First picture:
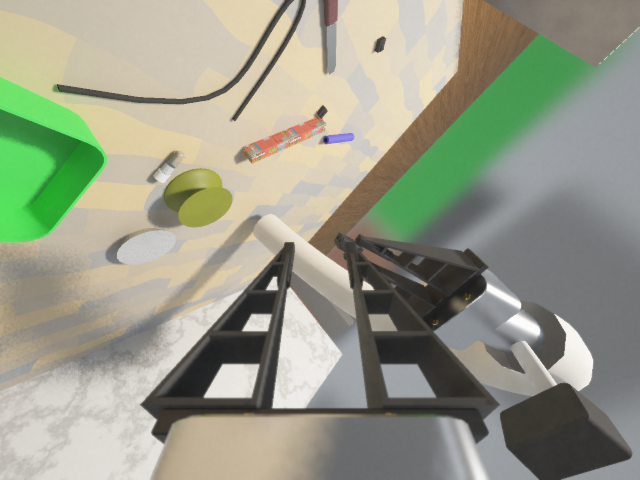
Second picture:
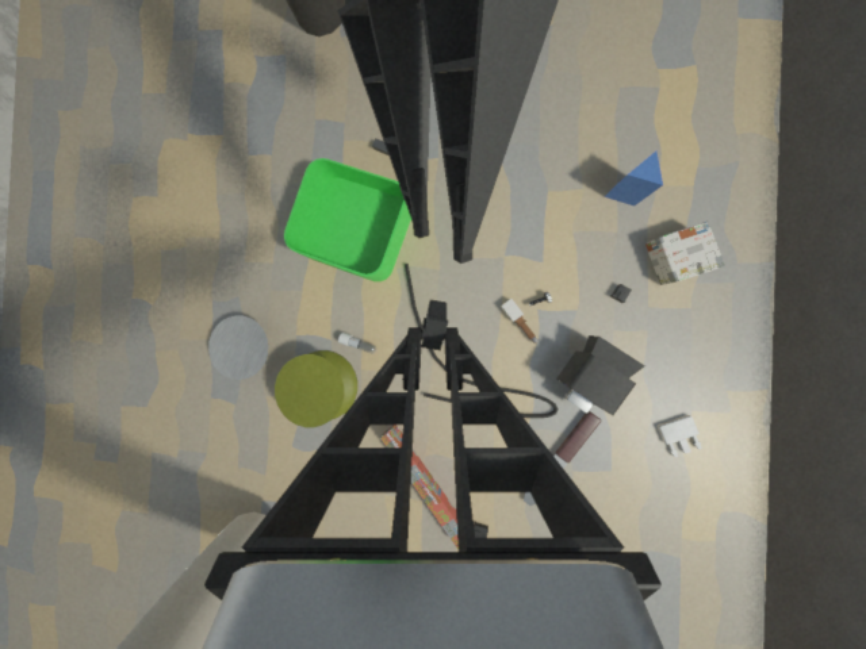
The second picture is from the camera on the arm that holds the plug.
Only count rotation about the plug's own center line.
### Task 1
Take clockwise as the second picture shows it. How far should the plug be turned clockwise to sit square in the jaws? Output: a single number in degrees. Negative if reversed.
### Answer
-11
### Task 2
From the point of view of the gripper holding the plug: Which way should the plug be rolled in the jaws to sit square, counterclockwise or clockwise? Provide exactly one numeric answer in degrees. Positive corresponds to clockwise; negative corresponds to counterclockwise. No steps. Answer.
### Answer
-11
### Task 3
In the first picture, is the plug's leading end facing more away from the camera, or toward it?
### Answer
toward
